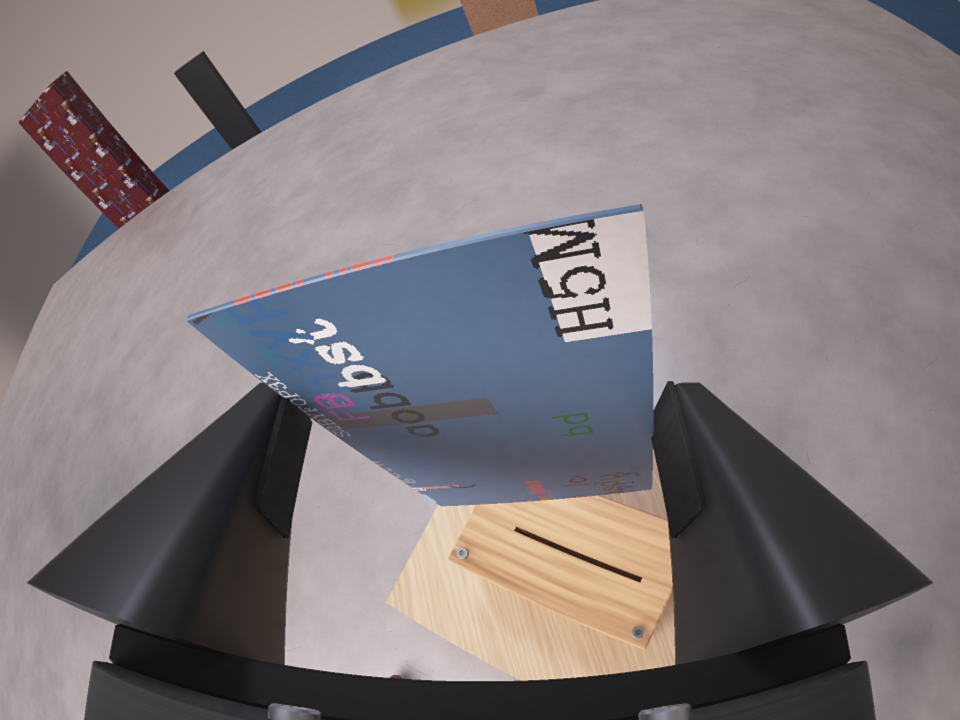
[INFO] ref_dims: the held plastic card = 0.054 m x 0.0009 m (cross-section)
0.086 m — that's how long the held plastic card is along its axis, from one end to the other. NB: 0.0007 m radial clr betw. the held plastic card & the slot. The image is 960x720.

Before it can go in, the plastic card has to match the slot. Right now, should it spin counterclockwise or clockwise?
clockwise
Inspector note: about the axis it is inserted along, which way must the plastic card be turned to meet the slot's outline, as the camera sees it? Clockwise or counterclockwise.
clockwise
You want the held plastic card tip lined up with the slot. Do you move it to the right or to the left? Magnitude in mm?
1.9 mm left
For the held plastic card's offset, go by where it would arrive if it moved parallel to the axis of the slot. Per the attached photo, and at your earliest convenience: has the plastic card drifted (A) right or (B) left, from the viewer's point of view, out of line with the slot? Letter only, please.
A
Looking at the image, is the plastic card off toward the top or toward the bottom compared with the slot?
It's off toward the top of the image.
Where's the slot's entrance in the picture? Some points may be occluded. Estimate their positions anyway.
(576, 554)
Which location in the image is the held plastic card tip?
(542, 499)
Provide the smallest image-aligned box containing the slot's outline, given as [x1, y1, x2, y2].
[514, 526, 642, 582]
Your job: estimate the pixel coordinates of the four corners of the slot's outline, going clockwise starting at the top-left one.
(516, 526), (642, 577), (639, 582), (514, 531)
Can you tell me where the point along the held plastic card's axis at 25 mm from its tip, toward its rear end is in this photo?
(517, 468)
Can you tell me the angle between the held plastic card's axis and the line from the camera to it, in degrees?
19
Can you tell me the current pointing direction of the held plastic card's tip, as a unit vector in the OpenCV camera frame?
[0.32, 0.51, 0.80]
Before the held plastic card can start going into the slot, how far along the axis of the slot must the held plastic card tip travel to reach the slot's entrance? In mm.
Unclear when looking along the axis: probably 61 to 81 mm. A look from the side would settle it.
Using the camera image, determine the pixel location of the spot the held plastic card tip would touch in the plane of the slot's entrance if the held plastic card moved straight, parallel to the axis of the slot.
(580, 545)
